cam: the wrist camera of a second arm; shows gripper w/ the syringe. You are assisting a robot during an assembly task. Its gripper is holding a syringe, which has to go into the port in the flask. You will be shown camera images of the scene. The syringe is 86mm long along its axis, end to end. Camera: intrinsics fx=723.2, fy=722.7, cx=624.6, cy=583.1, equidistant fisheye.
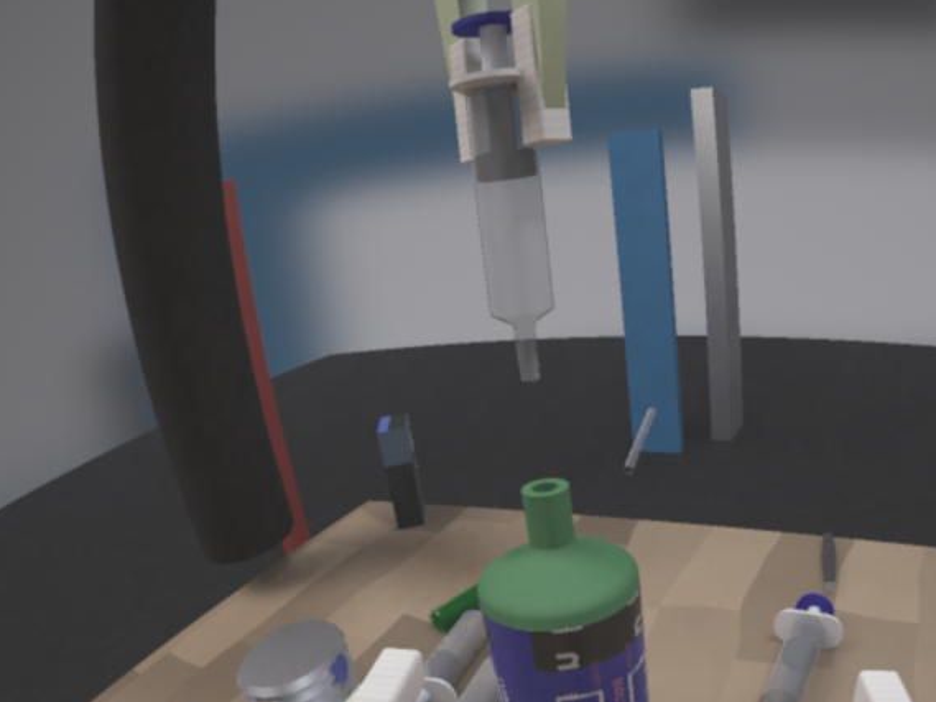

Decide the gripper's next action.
It's lined up and straight, so guide it straight in.

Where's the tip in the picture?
[530, 379]

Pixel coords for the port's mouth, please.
[544, 487]

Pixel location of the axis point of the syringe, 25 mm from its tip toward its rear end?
[518, 275]

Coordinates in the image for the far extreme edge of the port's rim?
[544, 482]

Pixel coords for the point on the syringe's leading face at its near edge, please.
[531, 381]

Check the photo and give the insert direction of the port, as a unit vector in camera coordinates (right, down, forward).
[0.08, 0.87, 0.49]

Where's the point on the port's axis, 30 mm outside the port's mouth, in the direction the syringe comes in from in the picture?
[529, 369]

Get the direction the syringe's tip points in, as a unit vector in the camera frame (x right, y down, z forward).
[0.08, 0.87, 0.49]

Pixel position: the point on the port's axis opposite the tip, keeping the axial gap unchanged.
[530, 379]

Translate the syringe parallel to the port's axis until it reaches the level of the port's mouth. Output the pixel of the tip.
[544, 487]

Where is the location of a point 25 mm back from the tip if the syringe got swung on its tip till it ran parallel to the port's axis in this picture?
[518, 275]
